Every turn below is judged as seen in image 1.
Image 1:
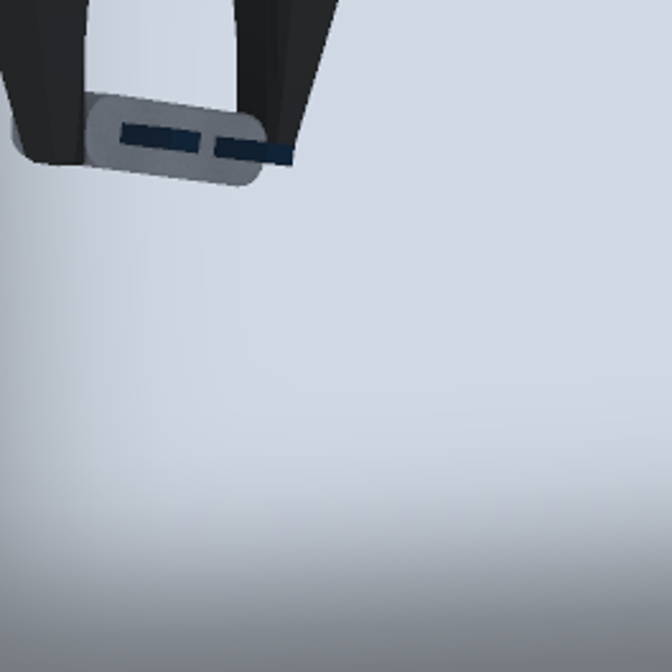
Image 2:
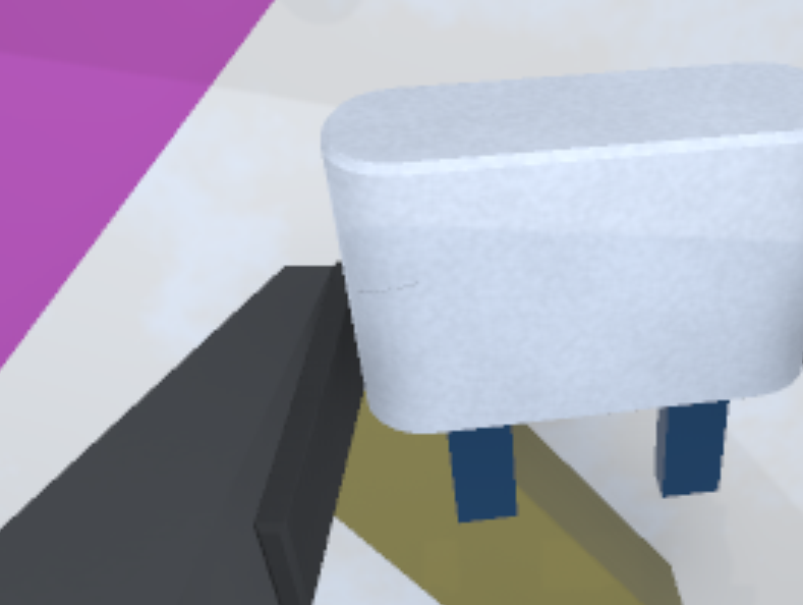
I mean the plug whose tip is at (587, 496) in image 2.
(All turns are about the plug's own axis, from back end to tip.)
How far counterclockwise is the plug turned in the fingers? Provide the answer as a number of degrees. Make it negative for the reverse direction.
-9
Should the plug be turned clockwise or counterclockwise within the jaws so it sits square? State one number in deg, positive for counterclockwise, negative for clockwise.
+9
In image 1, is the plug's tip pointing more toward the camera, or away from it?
toward
